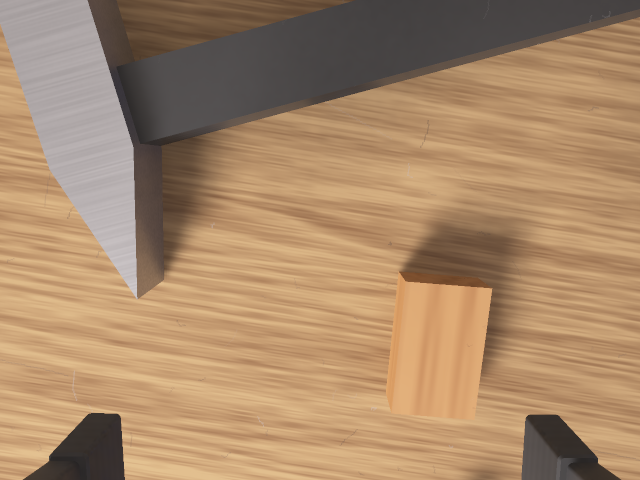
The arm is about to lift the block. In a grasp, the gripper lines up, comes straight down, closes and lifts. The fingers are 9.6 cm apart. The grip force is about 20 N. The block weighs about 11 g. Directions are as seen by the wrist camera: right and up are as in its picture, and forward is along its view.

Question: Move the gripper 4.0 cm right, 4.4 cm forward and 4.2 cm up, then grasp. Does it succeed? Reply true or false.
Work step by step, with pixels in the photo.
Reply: Open fingertips: (298, 269) and (590, 269)
Their height above the table: 0.7 cm
Way in: clear.
The fingers overlap it by 0.8 cm from their tips.
Width at the pads: 2.7 cm
Once gripped, the pads press on it head-on.
Weight: about 11 g
Center of mass: (435, 343), 2.0 cm horizontally from the middle of where it's gripped
The pads can hold that.
Answer: true
